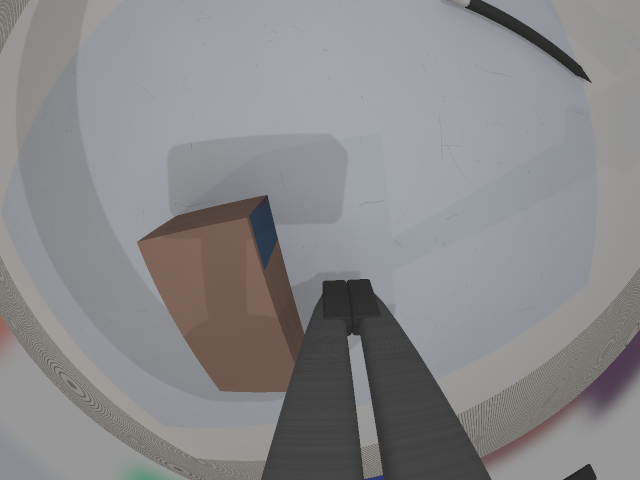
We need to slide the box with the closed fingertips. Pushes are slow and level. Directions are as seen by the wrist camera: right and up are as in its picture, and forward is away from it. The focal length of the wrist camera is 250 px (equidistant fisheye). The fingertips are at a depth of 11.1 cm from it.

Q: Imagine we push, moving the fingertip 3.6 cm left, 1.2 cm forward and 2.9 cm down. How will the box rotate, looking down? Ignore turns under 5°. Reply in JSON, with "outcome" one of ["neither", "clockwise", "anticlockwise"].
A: {"outcome": "clockwise"}
